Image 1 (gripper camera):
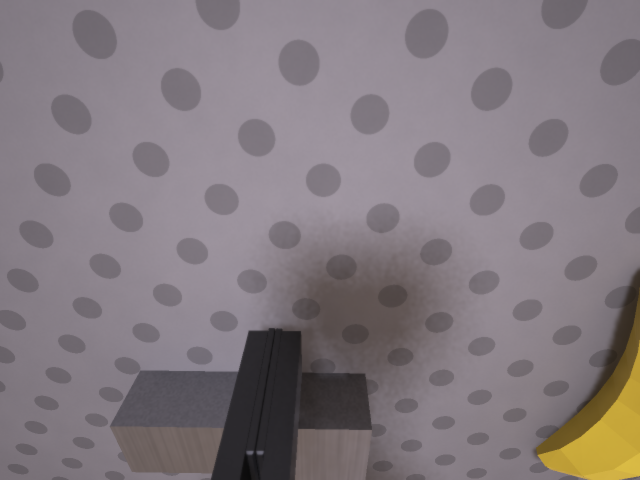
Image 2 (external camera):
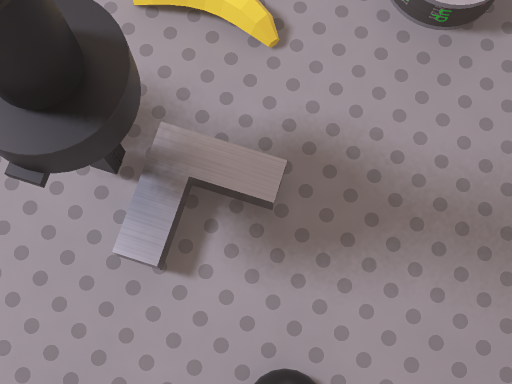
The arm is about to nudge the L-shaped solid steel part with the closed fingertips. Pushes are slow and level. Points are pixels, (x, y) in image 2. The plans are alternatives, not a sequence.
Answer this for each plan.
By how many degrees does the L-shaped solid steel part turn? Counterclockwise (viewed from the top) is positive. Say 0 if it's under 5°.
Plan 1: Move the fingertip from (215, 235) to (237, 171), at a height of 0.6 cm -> 20
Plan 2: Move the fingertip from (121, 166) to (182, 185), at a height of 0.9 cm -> 0
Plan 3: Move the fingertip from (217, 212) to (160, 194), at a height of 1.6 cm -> -7
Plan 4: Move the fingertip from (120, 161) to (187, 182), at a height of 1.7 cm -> 0
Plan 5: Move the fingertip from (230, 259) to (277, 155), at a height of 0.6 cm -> 36
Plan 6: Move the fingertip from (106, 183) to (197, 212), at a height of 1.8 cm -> 20
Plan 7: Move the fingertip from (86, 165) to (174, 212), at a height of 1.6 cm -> 19
